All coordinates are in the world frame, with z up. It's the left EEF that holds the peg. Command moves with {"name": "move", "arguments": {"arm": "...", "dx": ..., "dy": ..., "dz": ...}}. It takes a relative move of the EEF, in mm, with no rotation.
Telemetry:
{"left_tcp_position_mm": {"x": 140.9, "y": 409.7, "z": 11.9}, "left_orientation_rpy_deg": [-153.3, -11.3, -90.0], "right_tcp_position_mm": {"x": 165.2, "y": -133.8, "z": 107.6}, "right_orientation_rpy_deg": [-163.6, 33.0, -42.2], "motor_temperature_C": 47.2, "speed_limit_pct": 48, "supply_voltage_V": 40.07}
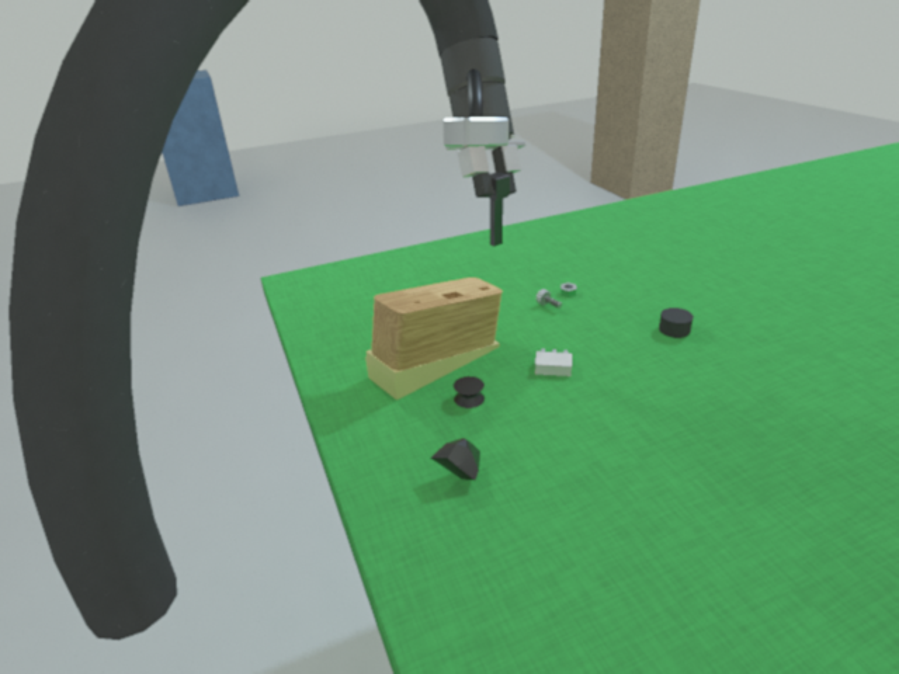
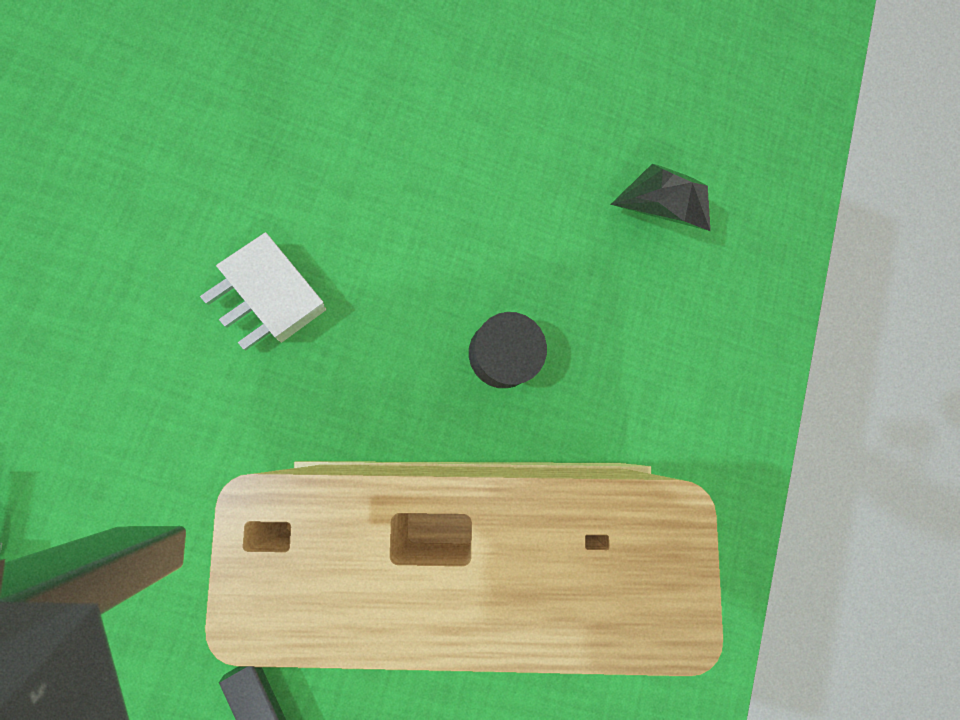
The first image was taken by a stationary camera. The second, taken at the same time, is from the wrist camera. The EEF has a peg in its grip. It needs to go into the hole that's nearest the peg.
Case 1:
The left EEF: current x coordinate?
140.9
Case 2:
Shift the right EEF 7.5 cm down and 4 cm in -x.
{"name": "move", "arguments": {"arm": "right", "dx": -40.0, "dy": 0.0, "dz": -75.0}}
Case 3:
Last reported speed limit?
48%
